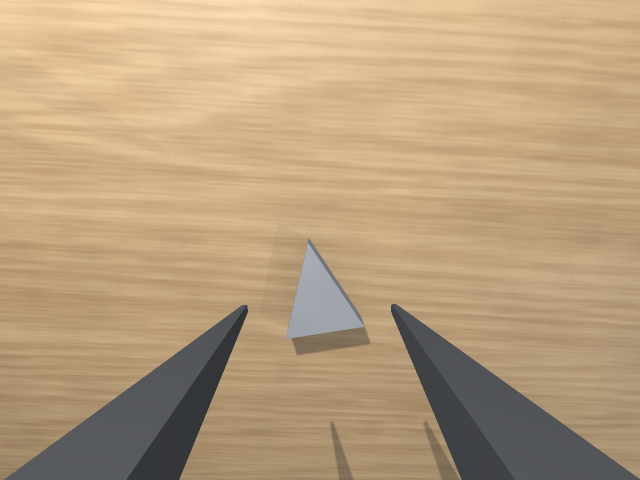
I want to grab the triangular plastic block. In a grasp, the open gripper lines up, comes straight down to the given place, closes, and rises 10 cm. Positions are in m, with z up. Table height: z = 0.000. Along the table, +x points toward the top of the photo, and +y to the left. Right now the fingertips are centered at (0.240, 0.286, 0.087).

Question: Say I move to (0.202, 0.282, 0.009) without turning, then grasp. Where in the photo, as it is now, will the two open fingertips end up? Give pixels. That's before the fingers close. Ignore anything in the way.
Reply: (282, 306) and (368, 305)

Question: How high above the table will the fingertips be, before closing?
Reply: 0.009 m

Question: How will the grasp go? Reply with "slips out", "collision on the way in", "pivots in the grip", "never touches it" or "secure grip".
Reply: secure grip
